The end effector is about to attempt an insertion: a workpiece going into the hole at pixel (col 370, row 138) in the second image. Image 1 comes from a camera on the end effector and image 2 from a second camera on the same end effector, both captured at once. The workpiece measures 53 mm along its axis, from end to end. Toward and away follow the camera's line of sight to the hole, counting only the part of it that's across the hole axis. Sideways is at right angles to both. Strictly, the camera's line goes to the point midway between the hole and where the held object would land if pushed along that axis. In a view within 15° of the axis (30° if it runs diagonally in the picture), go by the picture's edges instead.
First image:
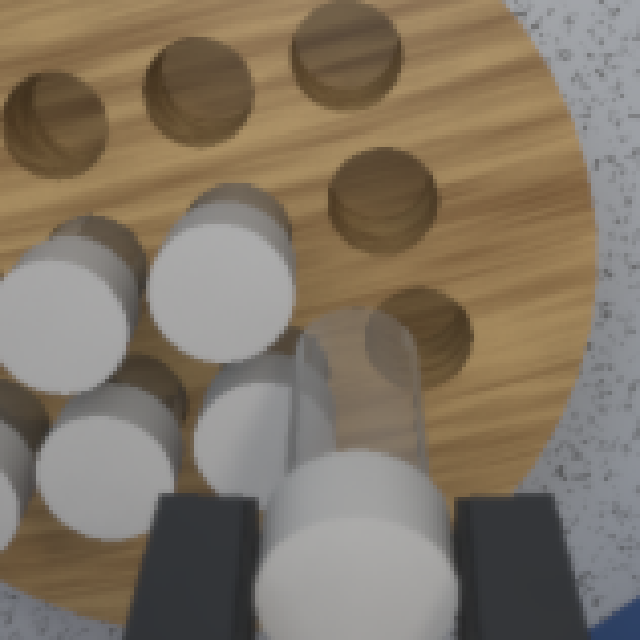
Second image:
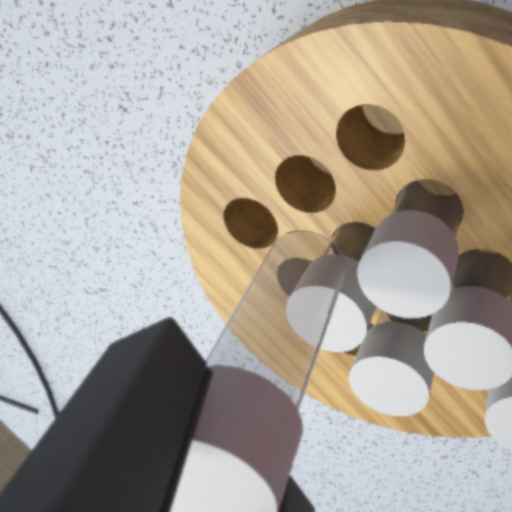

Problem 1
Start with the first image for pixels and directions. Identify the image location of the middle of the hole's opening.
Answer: (418, 339)
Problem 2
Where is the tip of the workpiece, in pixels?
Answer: (356, 359)
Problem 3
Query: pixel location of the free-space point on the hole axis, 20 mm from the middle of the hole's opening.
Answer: (426, 385)
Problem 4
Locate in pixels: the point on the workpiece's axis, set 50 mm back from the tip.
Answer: (356, 583)
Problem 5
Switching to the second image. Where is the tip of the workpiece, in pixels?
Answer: (308, 261)
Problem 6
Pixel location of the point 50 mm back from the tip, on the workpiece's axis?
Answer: (210, 474)
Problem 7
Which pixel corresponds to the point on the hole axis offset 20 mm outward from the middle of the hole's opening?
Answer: (344, 176)
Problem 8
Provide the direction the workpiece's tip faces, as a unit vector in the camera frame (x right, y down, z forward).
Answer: [0.21, -0.50, 0.84]
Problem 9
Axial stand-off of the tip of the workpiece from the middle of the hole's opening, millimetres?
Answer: 34 mm
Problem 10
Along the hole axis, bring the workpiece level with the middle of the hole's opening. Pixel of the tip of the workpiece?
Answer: (355, 184)
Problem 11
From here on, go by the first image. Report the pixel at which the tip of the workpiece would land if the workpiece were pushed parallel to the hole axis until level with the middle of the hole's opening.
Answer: (354, 283)
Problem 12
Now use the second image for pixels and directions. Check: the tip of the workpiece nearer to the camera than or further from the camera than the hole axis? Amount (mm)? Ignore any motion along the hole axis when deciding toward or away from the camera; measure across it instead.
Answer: Further, 13 mm
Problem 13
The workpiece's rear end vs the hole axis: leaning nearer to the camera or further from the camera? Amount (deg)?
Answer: Nearer, 5°
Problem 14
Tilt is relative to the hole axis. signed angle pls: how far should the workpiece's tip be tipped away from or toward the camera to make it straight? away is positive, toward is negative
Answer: -5°
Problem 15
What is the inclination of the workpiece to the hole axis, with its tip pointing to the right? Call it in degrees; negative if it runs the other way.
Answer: -4
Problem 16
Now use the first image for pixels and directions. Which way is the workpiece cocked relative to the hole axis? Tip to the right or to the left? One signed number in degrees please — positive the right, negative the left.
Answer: 1
